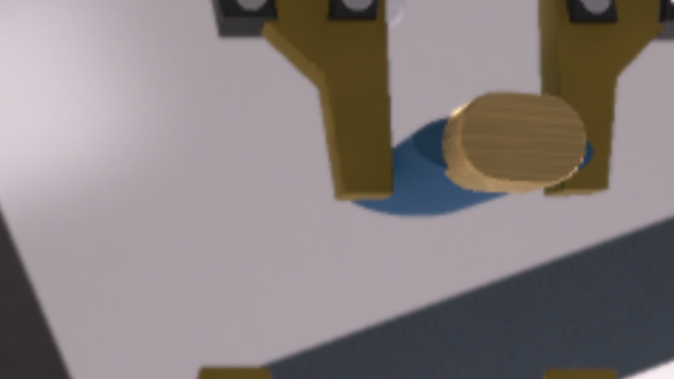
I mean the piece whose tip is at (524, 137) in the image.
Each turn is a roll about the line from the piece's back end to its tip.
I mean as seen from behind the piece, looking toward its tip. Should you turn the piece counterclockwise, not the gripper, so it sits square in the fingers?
No
